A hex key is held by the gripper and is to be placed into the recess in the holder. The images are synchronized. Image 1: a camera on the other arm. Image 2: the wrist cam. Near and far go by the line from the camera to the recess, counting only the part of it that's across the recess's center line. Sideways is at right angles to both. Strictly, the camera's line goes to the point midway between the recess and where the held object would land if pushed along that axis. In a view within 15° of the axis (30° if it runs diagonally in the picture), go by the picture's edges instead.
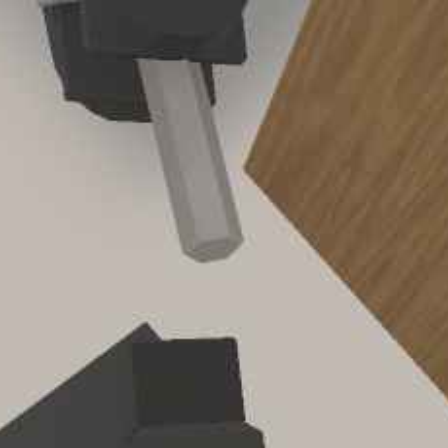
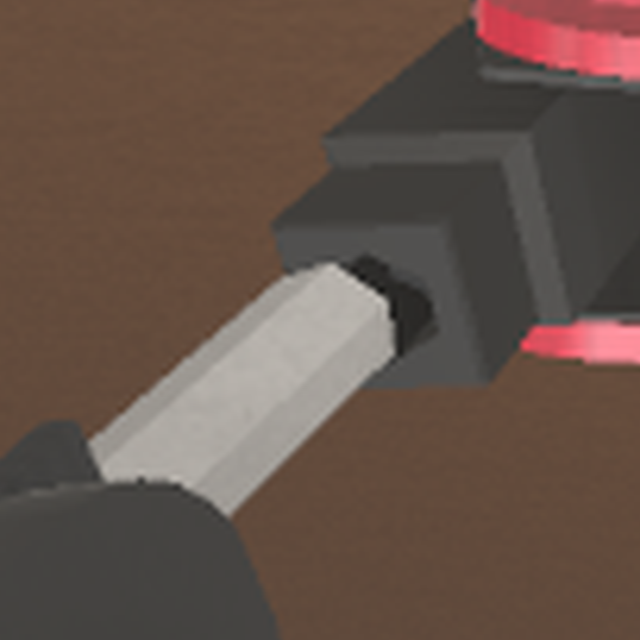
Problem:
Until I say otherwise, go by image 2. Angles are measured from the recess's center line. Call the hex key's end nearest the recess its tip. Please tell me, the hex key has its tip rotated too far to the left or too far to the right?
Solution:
Too far to the right.
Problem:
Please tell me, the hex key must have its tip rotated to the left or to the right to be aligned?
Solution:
To the left.
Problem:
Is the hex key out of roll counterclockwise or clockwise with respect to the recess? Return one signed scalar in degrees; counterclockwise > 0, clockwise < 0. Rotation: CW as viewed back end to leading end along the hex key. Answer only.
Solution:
-12
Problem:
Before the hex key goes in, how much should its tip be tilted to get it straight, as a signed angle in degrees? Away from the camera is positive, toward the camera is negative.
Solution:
+9°
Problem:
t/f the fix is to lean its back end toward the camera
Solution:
true
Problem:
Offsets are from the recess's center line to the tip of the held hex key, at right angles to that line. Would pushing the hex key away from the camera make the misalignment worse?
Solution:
No
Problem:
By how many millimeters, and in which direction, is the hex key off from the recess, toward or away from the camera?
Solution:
6.4 mm toward the camera
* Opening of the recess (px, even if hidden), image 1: [174, 350]
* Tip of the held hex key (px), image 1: [214, 250]
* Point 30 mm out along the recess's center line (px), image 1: [149, 114]
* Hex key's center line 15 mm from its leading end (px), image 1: [187, 141]
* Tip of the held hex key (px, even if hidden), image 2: [342, 311]
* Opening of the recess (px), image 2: [379, 308]
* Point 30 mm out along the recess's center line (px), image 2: [135, 565]
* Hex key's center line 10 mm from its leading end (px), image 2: [241, 405]
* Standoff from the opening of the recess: 11.1 mm
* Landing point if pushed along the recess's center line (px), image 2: [418, 234]
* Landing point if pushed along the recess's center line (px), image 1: [224, 340]
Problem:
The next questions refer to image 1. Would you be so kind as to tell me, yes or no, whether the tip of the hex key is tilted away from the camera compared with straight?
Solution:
No
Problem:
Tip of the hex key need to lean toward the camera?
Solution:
No
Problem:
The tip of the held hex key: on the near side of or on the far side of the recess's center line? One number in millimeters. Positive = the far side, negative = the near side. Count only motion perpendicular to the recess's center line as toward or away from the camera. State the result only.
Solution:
-2.4
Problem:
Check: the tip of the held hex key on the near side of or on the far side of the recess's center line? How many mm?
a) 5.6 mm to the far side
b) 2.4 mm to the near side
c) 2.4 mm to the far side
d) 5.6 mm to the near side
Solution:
b
